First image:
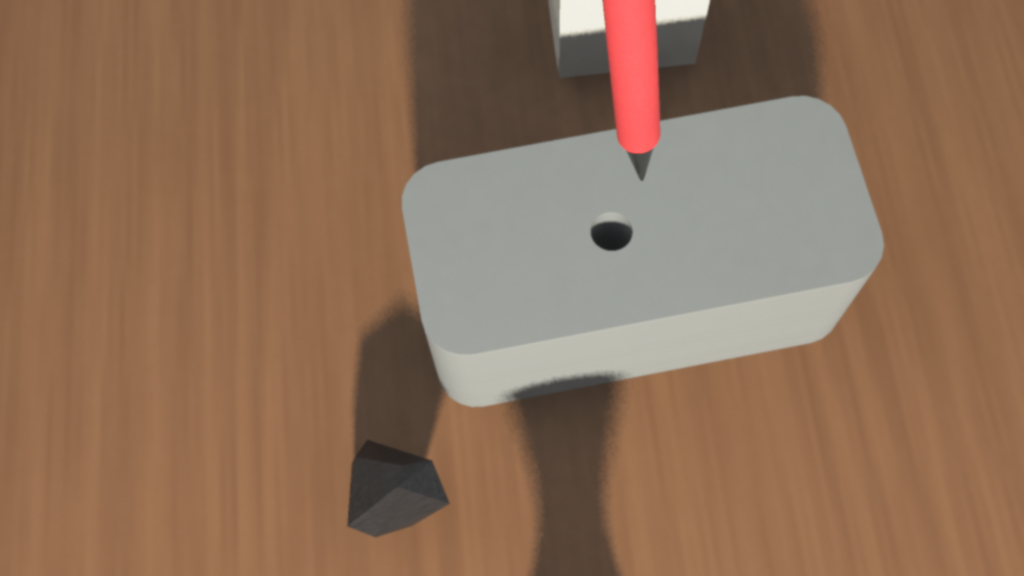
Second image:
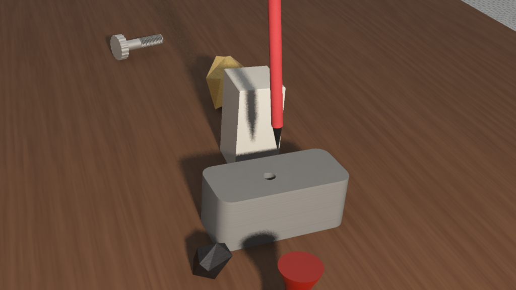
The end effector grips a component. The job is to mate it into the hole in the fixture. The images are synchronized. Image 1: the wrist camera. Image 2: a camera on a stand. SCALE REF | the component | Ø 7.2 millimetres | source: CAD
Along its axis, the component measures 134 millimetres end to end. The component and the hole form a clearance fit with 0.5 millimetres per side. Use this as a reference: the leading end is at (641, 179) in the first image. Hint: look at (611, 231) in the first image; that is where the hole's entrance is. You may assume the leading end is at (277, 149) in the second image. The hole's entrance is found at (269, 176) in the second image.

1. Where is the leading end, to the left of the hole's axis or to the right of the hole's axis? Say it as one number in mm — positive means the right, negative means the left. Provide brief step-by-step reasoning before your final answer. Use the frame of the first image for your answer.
Leading end at (641, 179), hole at (611, 231)
Gap along the axis ≈ 18.3 mm
Pushed straight in, it lands at (634, 221)
Its miss has a component of 21.3 px to the right
Scale that way ≈ 5.2 px/mm
Offset = 21.3 / 5.2 = 4.1 mm
=> +4.1

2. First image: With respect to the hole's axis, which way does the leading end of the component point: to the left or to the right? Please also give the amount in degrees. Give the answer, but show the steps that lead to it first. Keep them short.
Leading end at (641, 179)
50 mm back along its center line: (630, 20)
If it were straight, that would be at (669, 18)
The difference has a component of 38.7 px to the left
At about 7.22 px/mm, that's 38.7 / 7.22 = 5.4 mm
Its upper end leans asin(5.4 / 50) = 6° that way, so its leading end points to the right
=> 6° right

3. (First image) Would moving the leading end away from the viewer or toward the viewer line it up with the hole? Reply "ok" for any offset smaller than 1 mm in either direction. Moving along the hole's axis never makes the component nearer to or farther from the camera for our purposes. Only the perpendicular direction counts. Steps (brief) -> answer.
The first image: leading end at (641, 179), hole at (611, 231)
The second image: leading end at (277, 149), hole at (269, 176)
Let g be the gap along the axis, d the offset away from the first image's camera, and s the offset to the right in the first image
s ≈ 4.1 mm
In the first image it looks 9.9 mm out along the axis: 0.41 g + 0.91 d - 0.02 s = 9.9
In the second image it looks 17.1 mm out along the axis: 0.84 g + 0.54 d + 0.07 s = 17.1
Solving: g = 18.2 mm, d = 2.7 mm
=> Toward

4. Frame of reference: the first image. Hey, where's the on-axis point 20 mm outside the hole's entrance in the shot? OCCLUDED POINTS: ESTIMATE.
(617, 185)

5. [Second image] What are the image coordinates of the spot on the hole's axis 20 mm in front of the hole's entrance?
(271, 148)

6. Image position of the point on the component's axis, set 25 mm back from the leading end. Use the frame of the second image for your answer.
(276, 113)

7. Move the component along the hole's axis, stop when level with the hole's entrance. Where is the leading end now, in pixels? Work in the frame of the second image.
(275, 173)

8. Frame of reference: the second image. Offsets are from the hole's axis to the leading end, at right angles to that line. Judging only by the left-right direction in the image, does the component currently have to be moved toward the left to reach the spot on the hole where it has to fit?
Yes

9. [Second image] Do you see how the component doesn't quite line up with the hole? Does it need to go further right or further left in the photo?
It needs to go further left.

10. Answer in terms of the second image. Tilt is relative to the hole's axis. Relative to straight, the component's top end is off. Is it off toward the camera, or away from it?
toward
